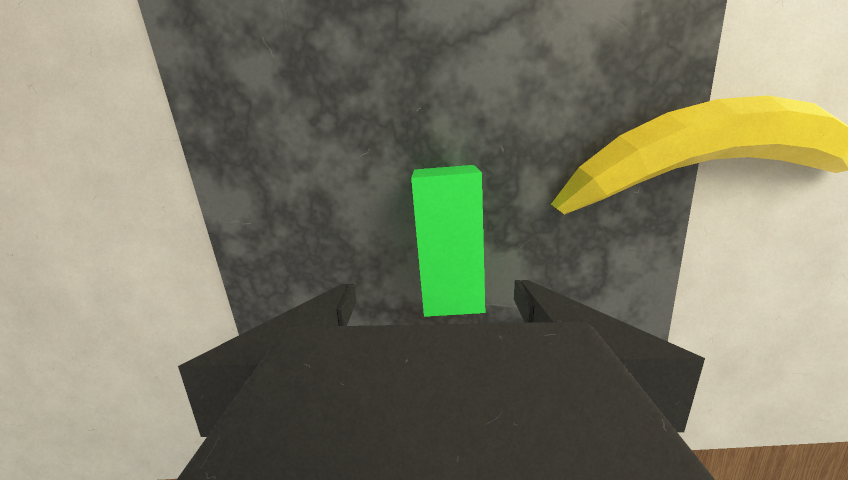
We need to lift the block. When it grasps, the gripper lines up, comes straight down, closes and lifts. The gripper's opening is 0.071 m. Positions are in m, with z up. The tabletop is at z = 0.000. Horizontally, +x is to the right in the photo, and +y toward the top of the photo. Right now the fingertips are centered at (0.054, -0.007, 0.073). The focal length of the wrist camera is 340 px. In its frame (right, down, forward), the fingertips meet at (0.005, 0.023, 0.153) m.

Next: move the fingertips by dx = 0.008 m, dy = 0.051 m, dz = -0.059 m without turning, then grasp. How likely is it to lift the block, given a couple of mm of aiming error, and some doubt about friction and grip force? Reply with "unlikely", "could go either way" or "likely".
could go either way
